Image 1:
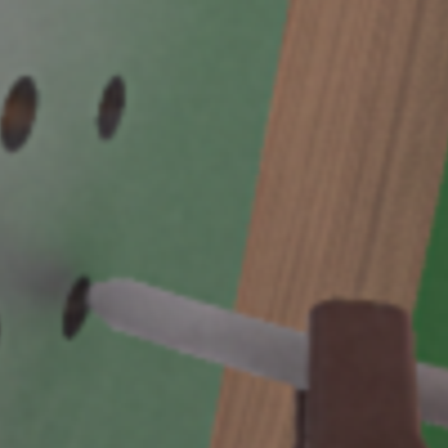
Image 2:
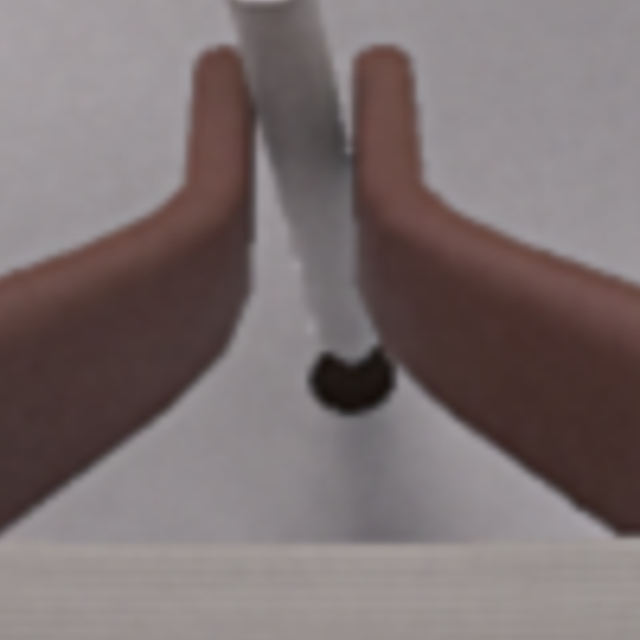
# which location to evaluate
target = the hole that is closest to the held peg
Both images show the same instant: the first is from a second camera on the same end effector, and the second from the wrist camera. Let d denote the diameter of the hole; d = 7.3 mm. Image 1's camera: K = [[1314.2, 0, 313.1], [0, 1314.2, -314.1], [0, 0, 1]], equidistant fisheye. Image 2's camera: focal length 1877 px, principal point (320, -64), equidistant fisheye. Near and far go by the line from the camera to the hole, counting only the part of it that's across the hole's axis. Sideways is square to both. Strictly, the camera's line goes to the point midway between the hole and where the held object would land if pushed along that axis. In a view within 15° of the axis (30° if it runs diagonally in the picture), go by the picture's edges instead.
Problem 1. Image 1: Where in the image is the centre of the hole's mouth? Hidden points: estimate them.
(77, 307)

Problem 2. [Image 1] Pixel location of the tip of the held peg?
(93, 294)

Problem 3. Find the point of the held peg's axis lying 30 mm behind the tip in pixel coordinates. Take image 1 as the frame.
(356, 375)

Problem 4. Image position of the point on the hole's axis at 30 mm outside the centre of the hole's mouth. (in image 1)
(351, 375)

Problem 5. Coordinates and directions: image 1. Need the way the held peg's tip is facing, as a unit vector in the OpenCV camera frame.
[-0.93, -0.11, 0.36]

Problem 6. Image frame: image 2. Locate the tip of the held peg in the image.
(352, 345)

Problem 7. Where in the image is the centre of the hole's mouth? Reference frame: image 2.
(353, 377)

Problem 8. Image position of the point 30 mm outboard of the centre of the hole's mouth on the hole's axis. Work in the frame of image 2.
(311, 129)

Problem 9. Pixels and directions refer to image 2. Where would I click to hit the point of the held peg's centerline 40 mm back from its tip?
(281, 34)

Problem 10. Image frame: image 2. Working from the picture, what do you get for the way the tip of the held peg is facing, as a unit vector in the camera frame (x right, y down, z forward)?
[0.13, 0.67, 0.73]

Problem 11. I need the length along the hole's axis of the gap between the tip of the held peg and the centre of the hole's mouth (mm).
0.7 mm

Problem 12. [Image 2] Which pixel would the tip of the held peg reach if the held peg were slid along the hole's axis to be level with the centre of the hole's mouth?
(353, 350)

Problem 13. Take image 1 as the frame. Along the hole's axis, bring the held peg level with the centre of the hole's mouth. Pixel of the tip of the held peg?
(87, 293)

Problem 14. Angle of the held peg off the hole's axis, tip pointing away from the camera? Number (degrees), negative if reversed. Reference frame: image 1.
5

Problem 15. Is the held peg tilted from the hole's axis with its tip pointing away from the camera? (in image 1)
yes

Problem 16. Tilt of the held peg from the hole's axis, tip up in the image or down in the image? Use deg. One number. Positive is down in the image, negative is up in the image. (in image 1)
-3

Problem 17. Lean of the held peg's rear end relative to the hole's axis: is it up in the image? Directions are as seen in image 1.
no

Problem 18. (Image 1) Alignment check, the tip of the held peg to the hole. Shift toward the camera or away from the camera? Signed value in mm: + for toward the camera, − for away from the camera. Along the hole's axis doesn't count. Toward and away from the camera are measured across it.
2.0

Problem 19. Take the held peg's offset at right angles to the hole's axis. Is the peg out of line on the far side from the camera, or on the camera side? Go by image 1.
On the far side from the camera, 2.0 mm.

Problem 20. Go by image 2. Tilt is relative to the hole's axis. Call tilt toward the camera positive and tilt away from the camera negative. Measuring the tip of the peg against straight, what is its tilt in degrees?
-6°

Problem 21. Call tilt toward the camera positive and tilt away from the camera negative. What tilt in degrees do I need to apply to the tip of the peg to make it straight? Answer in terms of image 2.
+6°

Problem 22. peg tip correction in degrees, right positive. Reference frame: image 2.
-2

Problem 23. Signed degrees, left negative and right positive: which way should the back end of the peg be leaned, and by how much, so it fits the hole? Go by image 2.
+2°
